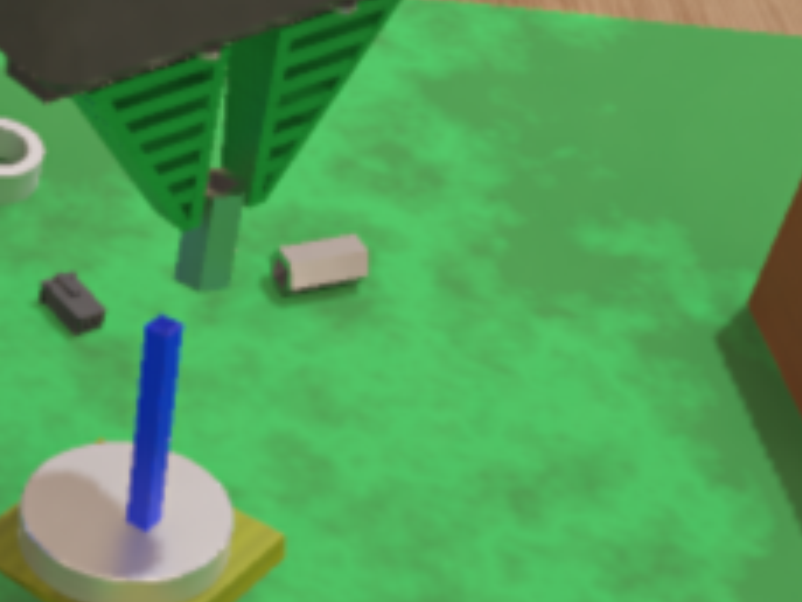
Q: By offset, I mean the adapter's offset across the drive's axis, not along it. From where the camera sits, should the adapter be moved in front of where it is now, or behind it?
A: in front
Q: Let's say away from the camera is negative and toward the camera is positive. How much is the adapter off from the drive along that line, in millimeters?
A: -4.4 mm
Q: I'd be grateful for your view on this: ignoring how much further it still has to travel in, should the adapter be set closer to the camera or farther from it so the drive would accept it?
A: closer
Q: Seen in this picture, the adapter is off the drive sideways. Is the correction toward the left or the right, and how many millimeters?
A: Toward the left, 7.1 mm
